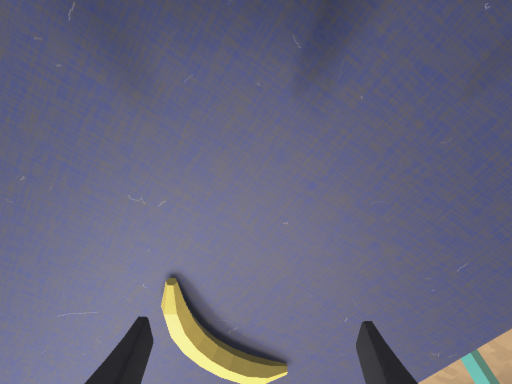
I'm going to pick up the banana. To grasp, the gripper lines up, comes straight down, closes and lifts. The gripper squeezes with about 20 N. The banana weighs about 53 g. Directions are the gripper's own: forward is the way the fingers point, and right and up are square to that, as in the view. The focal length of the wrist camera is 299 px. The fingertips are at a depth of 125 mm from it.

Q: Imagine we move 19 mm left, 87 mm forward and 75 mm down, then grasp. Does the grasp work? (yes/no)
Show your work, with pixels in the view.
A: Open fingertips: (177, 291) and (286, 293)
Their height above the table: 10 mm
Way in: a finger hits the banana at (174, 301).
Answer: no

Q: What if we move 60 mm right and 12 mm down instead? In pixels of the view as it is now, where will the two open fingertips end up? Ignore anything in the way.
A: (291, 348) and (490, 352)

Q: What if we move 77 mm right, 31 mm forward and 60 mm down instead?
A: (309, 349) and (452, 352)

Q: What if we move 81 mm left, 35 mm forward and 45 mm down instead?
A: (46, 322) and (192, 325)

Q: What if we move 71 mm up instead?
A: (113, 177) and (401, 182)
